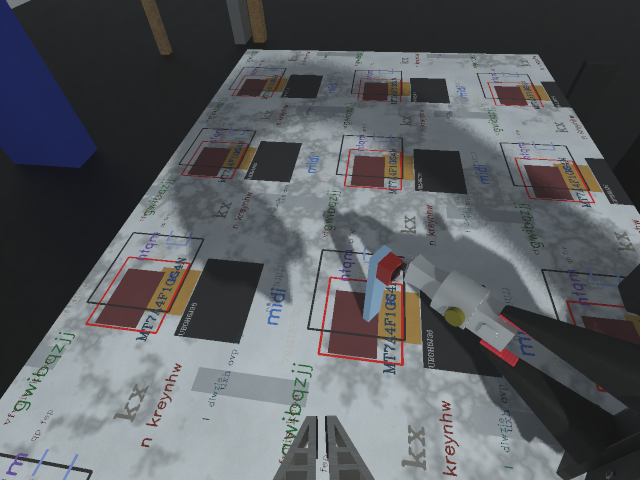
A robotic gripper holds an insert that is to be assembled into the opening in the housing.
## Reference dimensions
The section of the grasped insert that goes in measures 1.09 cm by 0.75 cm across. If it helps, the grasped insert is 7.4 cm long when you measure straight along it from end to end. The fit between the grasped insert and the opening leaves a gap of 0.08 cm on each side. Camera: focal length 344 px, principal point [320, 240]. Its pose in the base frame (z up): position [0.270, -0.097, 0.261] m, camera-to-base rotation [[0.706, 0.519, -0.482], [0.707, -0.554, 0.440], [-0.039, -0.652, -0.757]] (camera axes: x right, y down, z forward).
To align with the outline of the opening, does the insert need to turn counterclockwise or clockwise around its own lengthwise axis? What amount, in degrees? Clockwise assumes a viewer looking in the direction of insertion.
Hard to tell from this view: somewhere between 6 degrees counterclockwise and 35 degrees counterclockwise. A closer look or another angle would help.

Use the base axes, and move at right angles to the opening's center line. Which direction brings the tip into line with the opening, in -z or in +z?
-z

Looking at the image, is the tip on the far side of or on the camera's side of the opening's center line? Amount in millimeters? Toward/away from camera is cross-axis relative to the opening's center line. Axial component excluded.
Can't tell exactly from this view: probably between 3.0 mm to the camera's side and 8.0 mm to the far side. I'd look again from closer, or from another side.

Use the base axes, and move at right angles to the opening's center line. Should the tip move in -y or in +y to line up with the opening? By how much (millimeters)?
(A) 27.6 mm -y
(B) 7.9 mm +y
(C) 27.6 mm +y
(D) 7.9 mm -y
D

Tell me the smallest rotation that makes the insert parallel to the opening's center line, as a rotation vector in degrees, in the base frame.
[0, 0, 0]

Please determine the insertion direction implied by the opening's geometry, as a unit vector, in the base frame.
[-1.00, 0.00, 0.00]

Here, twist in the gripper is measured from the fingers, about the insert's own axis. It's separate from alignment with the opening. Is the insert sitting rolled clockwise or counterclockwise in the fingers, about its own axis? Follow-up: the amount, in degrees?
Can't tell exactly from this view: probably between 11 degrees clockwise and 17 degrees counterclockwise. A closer look or another angle would help.
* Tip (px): [403, 262]
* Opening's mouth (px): [395, 273]
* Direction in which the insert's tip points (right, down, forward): [-0.71, -0.52, 0.48]

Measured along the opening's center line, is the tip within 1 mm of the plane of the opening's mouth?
Yes
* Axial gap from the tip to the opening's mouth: 0.2 mm
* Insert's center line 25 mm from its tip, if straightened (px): [436, 284]
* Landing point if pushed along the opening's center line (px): [403, 262]
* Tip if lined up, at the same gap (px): [395, 273]
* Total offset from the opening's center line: 9.3 mm
